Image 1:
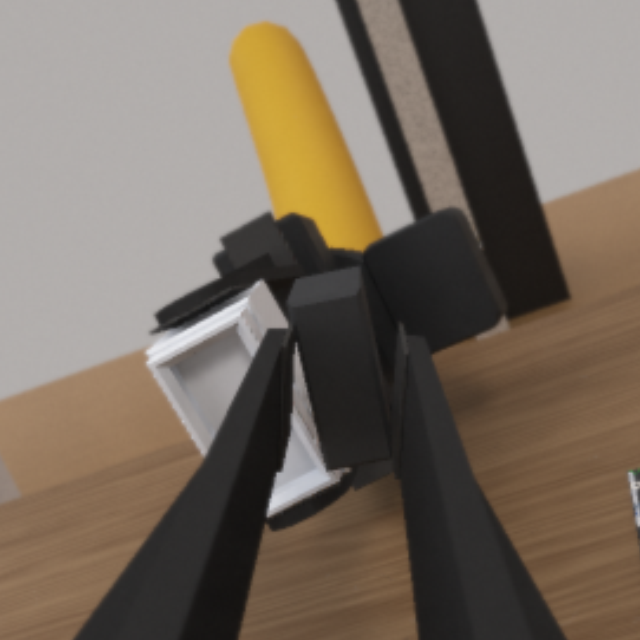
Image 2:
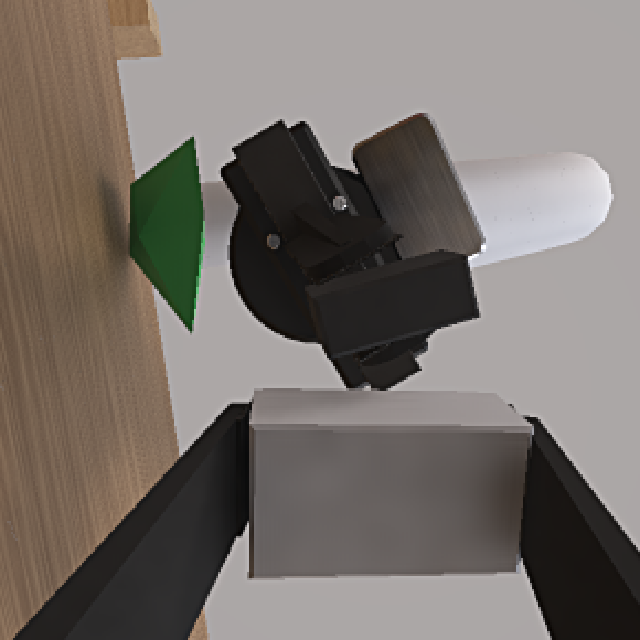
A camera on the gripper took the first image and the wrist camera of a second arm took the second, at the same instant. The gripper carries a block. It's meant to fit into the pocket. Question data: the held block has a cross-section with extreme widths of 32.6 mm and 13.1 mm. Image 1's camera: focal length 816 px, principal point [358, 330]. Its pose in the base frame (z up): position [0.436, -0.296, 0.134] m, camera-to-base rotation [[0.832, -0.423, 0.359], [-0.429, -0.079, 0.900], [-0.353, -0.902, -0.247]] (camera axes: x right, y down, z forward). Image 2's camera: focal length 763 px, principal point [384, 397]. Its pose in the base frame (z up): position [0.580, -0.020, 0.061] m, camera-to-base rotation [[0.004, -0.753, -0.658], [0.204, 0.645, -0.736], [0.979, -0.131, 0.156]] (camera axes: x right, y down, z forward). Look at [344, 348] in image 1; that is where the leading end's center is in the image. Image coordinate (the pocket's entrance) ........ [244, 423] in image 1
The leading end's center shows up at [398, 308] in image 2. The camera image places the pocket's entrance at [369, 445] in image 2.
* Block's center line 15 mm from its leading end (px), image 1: [343, 369]
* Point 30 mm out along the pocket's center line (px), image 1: [219, 478]
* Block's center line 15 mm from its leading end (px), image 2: [385, 299]
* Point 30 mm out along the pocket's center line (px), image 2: [354, 408]
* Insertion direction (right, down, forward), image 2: [0.14, 0.24, -0.96]
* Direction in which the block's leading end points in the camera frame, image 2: [0.17, 0.24, -0.96]
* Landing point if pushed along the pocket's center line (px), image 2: [401, 310]
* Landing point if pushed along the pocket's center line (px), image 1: [345, 343]

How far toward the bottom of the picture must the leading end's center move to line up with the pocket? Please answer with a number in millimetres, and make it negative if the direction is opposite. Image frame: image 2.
27.5

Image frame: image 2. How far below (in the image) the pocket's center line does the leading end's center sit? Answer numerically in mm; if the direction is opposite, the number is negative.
-27.5

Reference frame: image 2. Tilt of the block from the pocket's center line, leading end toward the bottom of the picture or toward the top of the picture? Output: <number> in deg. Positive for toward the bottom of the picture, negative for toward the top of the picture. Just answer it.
0

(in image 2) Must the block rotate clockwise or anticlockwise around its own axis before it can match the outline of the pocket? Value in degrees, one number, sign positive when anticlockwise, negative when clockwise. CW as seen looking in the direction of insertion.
17

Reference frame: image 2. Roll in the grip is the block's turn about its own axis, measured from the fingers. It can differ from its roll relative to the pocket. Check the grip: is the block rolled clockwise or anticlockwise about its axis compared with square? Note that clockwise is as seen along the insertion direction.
Anticlockwise
